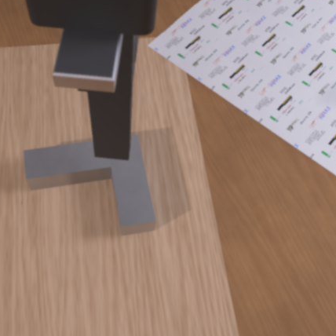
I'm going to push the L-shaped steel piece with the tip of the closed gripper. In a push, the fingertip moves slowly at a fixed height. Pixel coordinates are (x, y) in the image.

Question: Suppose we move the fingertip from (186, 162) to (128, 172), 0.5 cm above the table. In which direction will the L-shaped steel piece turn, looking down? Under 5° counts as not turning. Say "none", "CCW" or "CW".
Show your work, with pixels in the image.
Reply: In the image, it goes mostly left.
The center of mass is at (100, 174). Projected to the push's height, it's at (101, 178).
The push's line passes through the center of mass.
Pushing left, through the center of mass, slides it with almost no turn.
Answer: none
